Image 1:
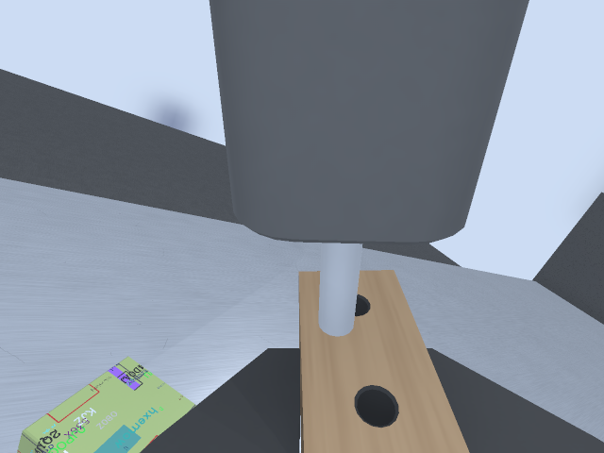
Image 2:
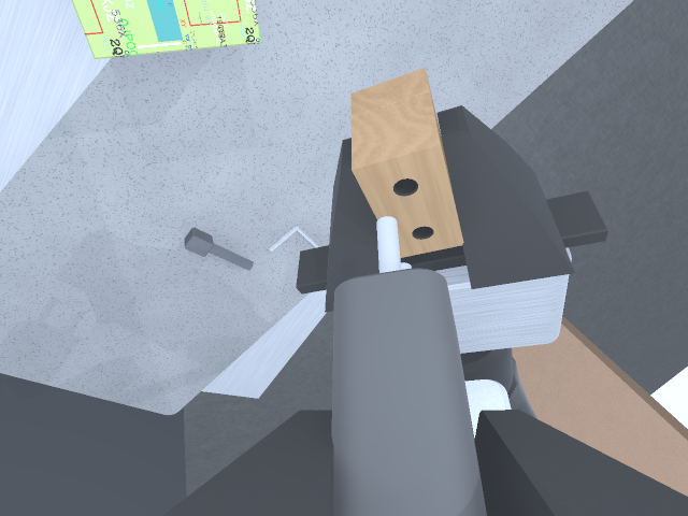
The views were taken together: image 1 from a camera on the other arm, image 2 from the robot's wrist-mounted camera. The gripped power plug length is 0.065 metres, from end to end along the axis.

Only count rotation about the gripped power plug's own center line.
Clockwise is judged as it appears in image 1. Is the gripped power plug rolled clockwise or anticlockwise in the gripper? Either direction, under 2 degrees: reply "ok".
Anticlockwise

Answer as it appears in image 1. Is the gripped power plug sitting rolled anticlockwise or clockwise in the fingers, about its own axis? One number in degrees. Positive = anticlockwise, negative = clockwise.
16.4

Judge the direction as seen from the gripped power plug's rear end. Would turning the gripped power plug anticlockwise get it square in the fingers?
No

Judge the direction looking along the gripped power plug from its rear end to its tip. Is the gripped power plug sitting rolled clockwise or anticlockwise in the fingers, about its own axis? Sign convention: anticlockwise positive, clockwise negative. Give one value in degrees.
16.4
